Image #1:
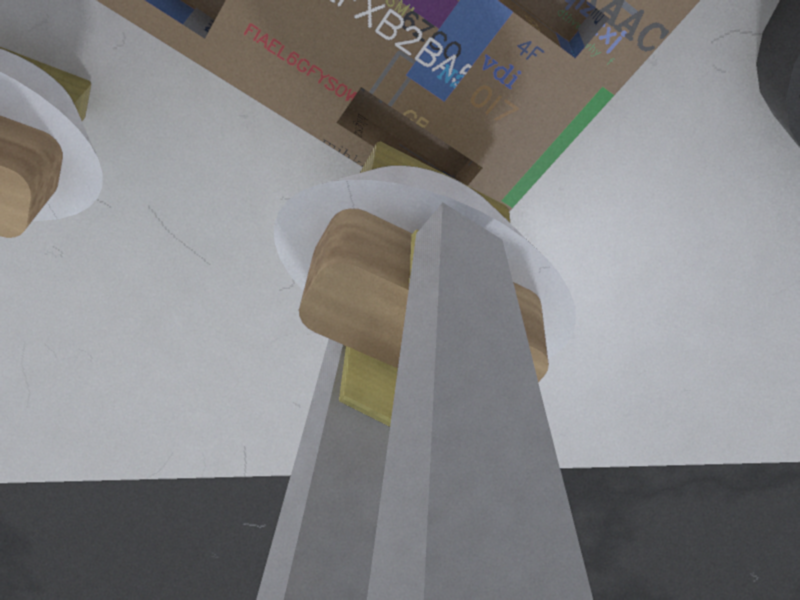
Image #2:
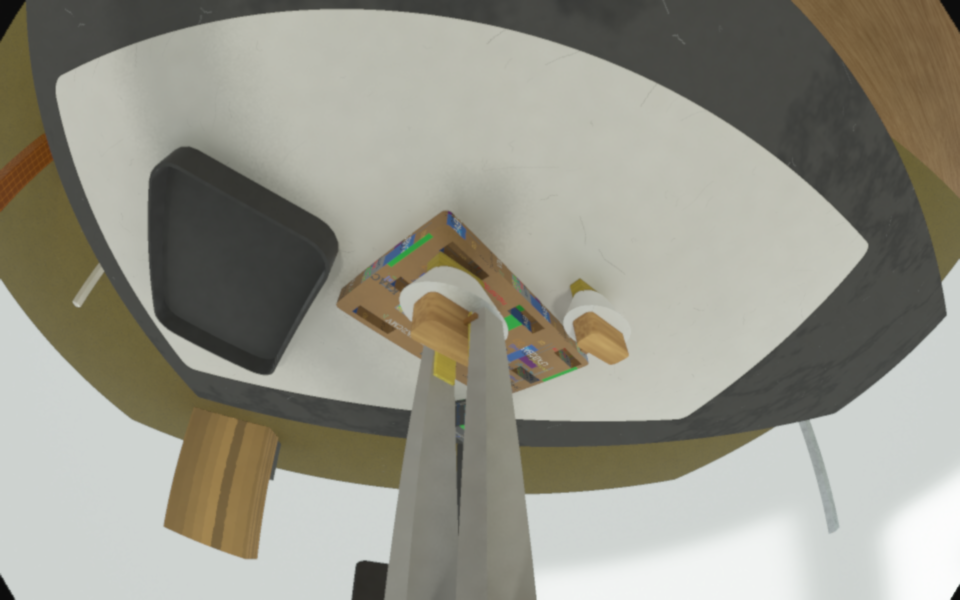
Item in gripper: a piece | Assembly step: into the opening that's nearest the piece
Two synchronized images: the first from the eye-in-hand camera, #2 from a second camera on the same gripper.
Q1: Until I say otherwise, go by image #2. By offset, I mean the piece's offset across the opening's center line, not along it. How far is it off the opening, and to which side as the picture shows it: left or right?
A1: 4.2 mm to the left
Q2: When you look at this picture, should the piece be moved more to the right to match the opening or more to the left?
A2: right
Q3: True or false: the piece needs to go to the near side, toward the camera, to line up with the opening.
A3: False
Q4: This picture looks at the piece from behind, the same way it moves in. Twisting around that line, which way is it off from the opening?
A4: Counterclockwise.
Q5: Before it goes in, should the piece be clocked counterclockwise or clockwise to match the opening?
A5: clockwise
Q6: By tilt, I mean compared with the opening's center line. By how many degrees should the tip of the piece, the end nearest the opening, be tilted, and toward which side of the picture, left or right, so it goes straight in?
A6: 2° to the right
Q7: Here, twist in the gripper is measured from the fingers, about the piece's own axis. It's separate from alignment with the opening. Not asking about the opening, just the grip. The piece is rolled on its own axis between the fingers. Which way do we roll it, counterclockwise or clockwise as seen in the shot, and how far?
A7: Clockwise, 6°
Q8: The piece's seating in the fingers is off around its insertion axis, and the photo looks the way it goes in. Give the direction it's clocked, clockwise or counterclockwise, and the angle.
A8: counterclockwise, 6°
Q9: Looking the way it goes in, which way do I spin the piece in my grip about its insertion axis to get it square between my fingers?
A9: Clockwise
